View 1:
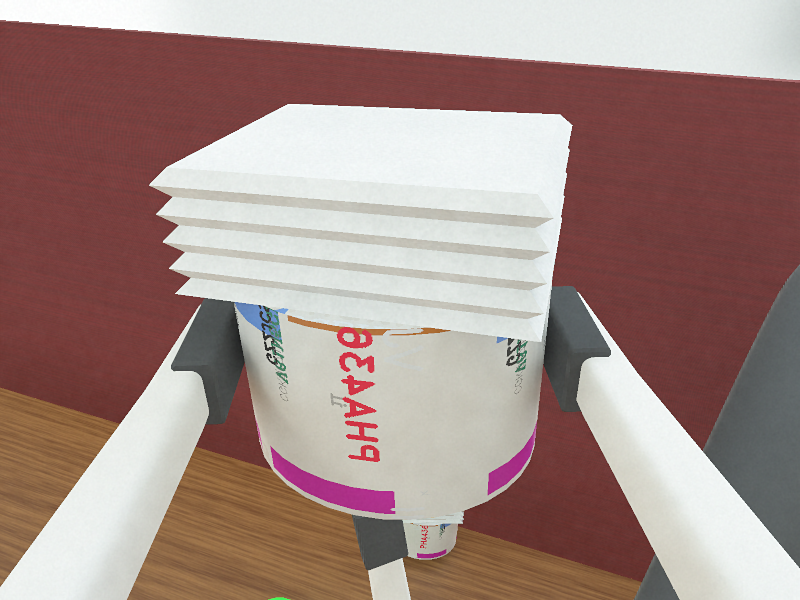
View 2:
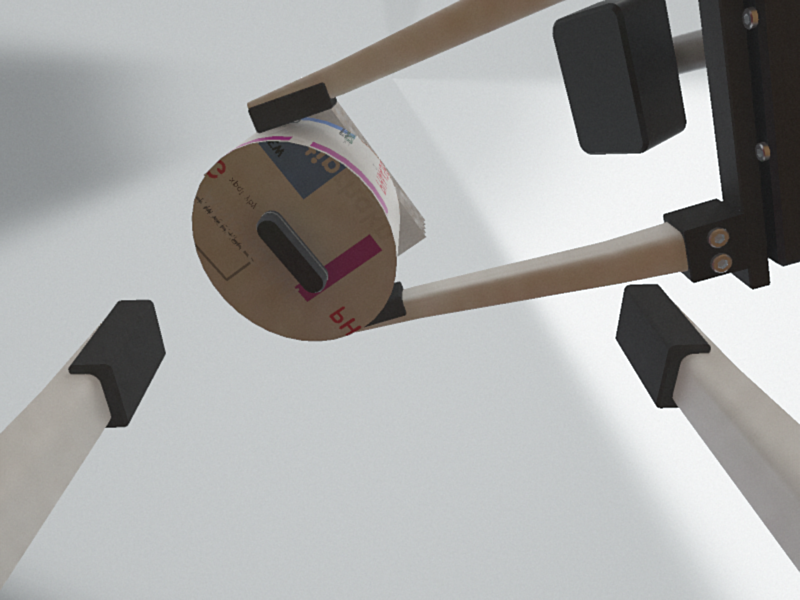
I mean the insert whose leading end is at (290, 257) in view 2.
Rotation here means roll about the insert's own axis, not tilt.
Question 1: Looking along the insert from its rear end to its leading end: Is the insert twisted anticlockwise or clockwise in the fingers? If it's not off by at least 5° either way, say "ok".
clockwise
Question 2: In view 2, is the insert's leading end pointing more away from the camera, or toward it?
toward
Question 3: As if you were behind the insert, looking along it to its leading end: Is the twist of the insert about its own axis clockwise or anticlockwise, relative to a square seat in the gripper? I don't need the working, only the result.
clockwise
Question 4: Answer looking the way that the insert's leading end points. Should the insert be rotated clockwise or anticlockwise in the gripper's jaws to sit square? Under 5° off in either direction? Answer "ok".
anticlockwise
